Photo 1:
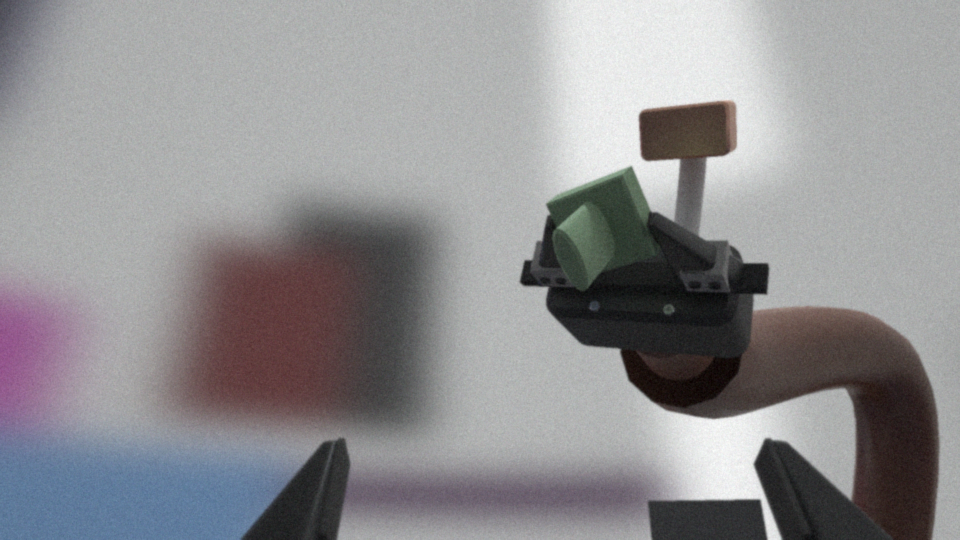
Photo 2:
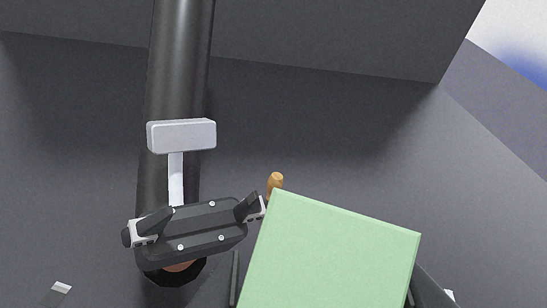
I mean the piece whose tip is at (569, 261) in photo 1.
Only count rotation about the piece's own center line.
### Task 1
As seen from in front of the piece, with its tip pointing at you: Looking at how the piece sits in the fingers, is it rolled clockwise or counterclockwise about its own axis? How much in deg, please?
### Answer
Counterclockwise, 17 deg

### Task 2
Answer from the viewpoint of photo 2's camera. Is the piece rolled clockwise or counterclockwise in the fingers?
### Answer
Clockwise

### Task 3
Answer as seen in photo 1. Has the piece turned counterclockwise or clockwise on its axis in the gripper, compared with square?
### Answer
Counterclockwise
